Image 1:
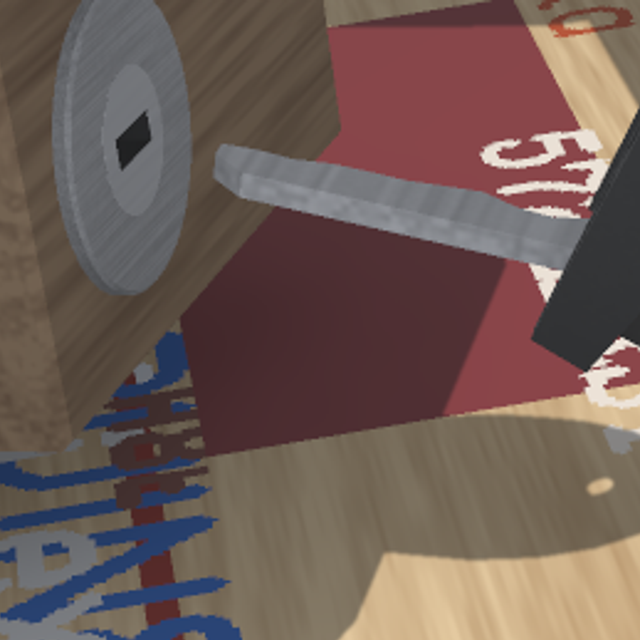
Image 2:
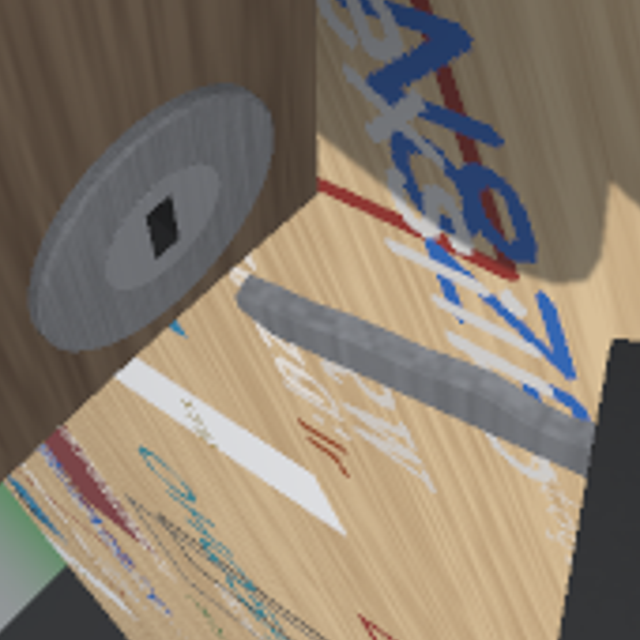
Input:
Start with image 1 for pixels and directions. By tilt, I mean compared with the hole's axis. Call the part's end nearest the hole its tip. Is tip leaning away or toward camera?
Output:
toward

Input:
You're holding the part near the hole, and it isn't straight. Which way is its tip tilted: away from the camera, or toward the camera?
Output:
toward

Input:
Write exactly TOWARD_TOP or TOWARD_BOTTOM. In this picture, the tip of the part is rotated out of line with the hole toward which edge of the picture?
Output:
TOWARD_TOP

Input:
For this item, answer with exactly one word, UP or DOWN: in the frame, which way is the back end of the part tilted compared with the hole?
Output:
DOWN

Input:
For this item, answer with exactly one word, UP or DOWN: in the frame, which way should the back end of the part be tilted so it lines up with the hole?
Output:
UP

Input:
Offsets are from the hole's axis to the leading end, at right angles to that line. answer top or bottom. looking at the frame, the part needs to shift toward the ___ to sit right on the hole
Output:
top

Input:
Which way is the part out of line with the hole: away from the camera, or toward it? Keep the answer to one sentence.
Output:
It is out of line toward the camera.

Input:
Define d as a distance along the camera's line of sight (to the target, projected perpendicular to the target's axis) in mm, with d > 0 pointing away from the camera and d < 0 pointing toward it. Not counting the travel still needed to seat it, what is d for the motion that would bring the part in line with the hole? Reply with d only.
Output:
1
